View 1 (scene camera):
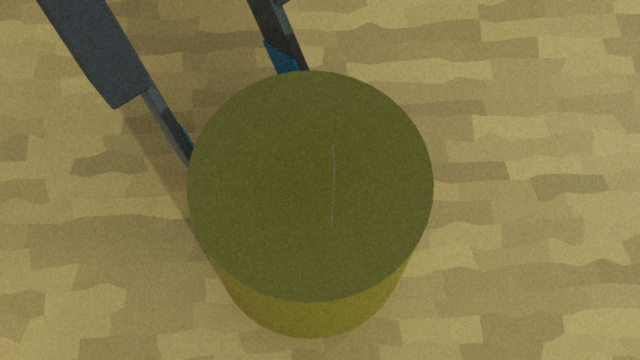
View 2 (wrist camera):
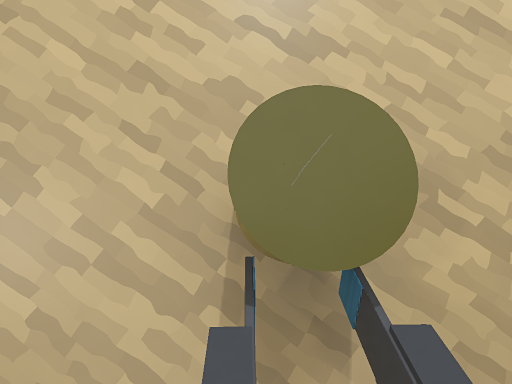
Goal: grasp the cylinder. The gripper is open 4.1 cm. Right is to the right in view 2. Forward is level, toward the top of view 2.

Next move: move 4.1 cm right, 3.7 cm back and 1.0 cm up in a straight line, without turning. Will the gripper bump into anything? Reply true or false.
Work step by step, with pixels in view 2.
Path of the gripper's tip: (297, 275) to (402, 368)
Height above the table: 2.4 cm to 3.4 cm
Nothing is in the way.
Answer: false
